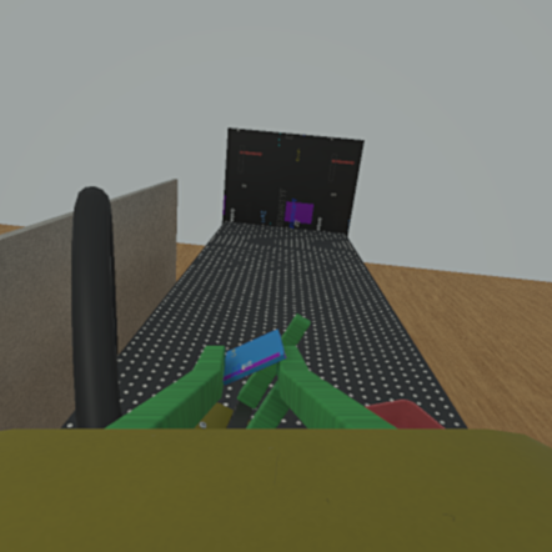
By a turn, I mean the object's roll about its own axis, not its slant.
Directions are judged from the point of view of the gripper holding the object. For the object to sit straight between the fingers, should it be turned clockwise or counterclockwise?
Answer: Clockwise
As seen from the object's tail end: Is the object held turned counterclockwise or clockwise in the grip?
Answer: Counterclockwise
